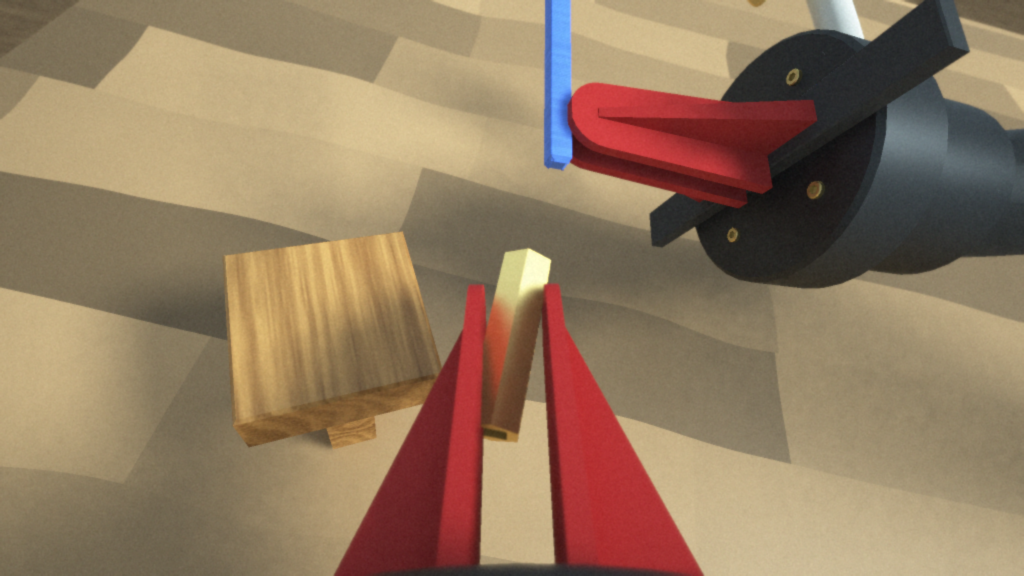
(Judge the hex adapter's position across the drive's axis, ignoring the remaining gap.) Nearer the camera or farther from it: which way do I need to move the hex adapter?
Farther from it.

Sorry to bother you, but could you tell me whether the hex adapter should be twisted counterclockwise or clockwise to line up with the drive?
Clockwise

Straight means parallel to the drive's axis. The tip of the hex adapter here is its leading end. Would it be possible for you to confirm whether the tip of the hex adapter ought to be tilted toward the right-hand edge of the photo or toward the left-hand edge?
It ought to be tilted toward the left-hand edge.

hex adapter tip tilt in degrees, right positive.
8.7

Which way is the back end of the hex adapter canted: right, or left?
It's canted left.

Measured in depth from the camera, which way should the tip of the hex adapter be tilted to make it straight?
Toward the camera

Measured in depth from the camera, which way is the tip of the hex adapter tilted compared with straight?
Away from the camera

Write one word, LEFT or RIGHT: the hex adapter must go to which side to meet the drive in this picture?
RIGHT

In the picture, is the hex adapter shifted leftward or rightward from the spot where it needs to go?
It's shifted leftward.
